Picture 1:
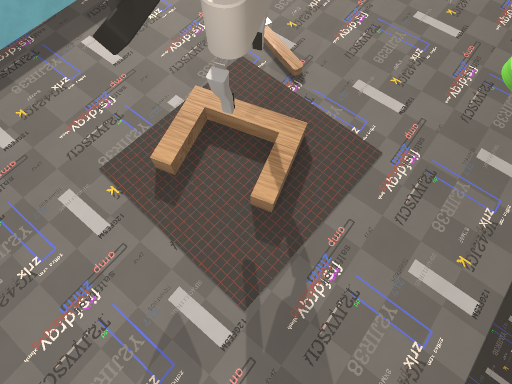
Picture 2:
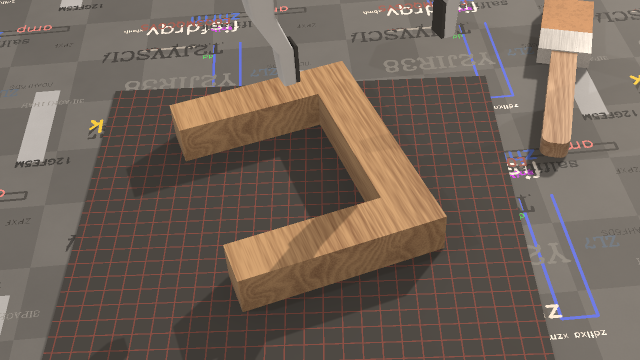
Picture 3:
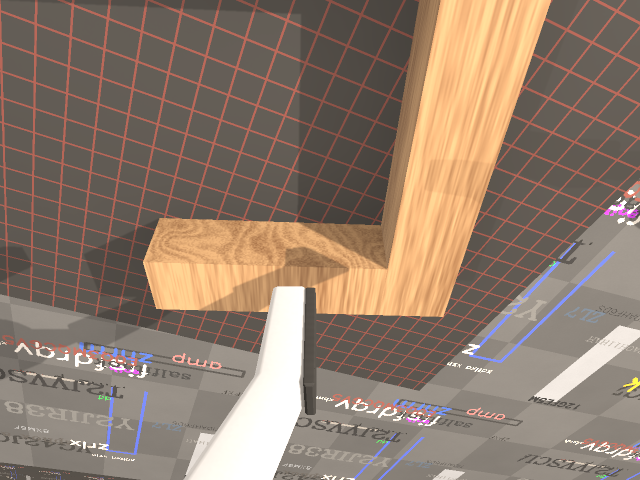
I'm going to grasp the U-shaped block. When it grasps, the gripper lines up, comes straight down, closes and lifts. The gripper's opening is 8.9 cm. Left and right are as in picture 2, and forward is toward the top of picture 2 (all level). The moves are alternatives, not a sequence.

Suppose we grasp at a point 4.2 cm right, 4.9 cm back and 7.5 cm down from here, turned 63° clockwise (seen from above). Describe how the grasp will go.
A finger hits the U-shaped block on the way in.

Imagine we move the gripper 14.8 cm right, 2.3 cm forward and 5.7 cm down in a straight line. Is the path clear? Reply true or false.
true

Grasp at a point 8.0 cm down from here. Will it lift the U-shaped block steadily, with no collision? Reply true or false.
true

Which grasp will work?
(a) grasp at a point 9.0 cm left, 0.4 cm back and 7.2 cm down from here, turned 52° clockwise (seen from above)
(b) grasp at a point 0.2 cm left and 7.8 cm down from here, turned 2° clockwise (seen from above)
(b)

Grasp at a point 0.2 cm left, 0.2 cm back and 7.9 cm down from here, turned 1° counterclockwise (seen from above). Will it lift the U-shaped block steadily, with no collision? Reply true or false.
true

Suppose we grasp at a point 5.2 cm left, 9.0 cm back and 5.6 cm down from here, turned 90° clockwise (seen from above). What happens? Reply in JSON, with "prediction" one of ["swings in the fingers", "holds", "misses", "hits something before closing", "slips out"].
{"prediction": "misses"}

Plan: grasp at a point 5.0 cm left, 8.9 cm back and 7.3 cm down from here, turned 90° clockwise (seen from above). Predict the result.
It's held firmly, and lifts cleanly.

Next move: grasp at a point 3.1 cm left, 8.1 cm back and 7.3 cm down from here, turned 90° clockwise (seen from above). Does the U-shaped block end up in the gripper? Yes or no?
Yes

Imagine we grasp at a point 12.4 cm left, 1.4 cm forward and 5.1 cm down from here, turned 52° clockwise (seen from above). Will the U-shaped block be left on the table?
Yes.

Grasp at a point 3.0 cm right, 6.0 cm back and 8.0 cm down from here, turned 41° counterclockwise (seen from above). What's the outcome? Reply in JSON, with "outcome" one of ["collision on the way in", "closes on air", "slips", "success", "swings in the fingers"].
{"outcome": "slips"}

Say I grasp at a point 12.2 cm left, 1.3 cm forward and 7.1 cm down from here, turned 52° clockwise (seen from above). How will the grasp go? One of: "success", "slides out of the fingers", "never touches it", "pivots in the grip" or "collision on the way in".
slides out of the fingers

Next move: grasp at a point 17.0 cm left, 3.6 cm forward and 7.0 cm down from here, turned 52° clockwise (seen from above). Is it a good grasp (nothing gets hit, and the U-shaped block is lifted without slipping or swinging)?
No.

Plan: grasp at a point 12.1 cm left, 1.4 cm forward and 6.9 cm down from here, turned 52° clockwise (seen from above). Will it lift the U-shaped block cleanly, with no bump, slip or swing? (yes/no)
no
